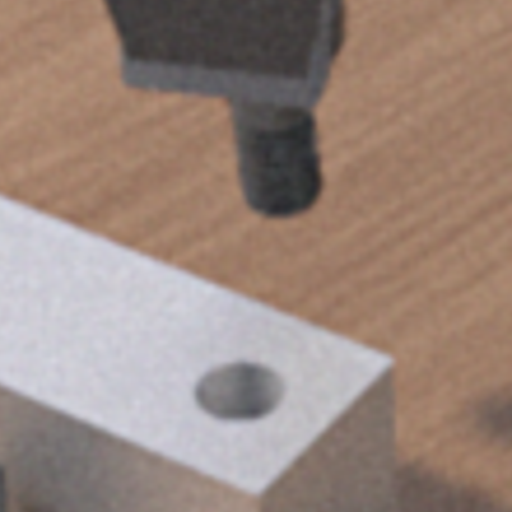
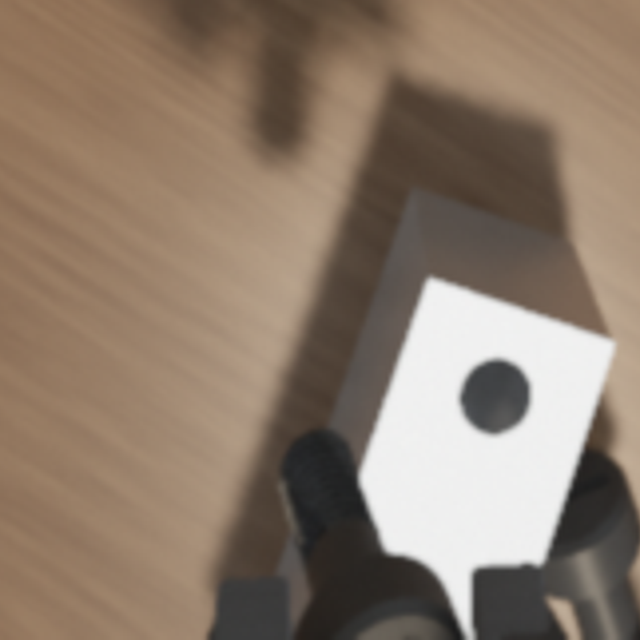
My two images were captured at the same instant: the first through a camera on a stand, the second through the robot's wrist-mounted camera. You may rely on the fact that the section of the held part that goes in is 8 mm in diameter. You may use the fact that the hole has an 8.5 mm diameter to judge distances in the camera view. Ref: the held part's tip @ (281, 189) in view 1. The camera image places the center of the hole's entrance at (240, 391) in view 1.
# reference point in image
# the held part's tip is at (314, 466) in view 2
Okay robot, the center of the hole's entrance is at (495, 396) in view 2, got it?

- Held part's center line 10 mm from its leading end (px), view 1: (273, 120)
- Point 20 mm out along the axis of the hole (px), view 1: (231, 221)
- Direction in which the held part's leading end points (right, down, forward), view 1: [0.12, 0.60, 0.79]
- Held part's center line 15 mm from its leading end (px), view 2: (351, 579)
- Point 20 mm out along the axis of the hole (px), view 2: (528, 539)
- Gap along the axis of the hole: 7.9 mm
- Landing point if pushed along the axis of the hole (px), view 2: (313, 413)
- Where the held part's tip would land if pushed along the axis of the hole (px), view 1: (284, 254)
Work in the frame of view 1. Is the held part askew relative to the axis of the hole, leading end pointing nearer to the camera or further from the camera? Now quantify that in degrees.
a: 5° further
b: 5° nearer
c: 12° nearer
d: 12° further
d
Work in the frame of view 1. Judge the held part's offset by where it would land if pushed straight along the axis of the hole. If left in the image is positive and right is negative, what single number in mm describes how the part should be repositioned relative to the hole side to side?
+4.8 mm
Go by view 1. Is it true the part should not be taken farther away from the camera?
Yes
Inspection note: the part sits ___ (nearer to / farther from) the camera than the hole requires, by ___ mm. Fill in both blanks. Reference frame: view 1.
Farther from, 19.6 mm
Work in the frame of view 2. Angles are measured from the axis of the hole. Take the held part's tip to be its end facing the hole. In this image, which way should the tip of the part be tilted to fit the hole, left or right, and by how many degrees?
Right, 12 degrees
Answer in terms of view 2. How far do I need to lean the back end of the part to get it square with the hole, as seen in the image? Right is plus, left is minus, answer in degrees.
-12°
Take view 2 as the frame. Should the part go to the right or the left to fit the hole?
It should go to the right.
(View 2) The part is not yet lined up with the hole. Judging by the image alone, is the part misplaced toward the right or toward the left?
Toward the left
